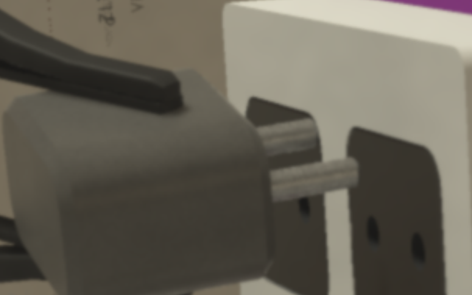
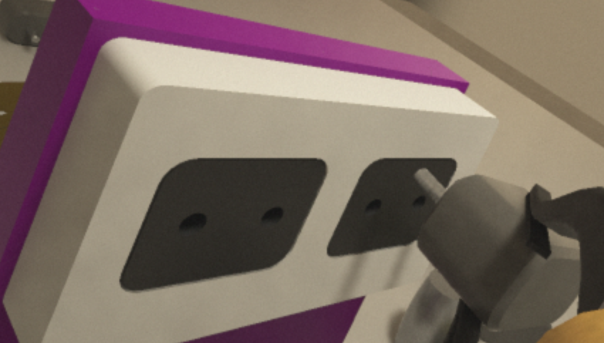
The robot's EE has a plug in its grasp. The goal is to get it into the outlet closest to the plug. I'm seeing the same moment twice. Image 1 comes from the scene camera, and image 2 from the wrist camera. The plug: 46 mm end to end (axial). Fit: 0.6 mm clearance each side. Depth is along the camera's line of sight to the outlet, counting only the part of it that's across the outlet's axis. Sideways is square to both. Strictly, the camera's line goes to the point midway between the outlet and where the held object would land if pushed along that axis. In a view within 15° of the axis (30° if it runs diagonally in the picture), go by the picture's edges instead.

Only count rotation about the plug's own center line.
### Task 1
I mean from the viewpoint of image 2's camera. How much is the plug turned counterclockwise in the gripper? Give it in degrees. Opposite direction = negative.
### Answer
0

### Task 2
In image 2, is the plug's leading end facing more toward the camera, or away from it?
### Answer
away
